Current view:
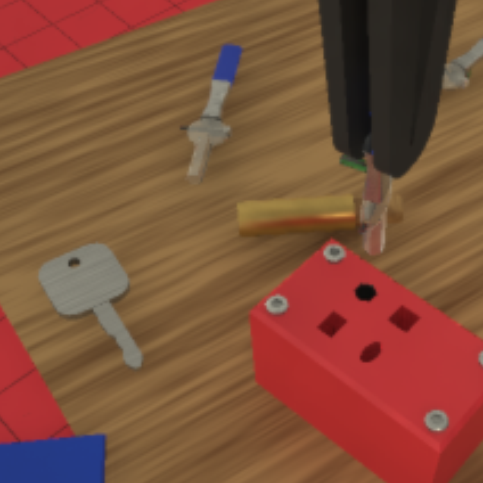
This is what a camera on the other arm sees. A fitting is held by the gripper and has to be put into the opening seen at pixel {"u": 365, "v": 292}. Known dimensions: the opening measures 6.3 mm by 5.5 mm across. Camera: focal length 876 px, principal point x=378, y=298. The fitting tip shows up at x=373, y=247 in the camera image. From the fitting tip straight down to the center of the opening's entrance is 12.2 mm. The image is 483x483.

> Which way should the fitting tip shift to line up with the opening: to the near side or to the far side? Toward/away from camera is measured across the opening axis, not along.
Near side
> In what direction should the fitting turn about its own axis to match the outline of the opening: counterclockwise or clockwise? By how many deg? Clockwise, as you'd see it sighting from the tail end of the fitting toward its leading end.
Unclear from this view: probably between 25.0° clockwise and 7.0° counterclockwise. A closer look or another angle would help.
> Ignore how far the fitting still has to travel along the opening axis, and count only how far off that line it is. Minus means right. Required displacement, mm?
1.1 mm
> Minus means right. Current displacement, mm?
-1.1 mm
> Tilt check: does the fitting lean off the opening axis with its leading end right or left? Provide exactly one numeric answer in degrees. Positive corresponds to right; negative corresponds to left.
1.4
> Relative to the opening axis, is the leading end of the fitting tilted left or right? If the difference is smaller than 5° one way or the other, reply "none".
none
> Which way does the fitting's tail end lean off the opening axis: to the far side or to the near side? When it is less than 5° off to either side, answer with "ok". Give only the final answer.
Near side
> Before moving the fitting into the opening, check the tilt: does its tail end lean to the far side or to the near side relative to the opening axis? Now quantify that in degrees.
Near side, 10.7°
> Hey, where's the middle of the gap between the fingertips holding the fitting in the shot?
x=384, y=154
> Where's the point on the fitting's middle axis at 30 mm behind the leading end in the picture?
x=376, y=187
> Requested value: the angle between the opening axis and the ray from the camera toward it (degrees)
36.2°
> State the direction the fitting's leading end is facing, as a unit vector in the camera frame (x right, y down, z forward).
[-0.03, 0.42, 0.90]
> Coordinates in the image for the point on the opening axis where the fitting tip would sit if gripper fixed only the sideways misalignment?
x=368, y=265
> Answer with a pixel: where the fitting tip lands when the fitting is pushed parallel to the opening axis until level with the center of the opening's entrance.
x=371, y=274
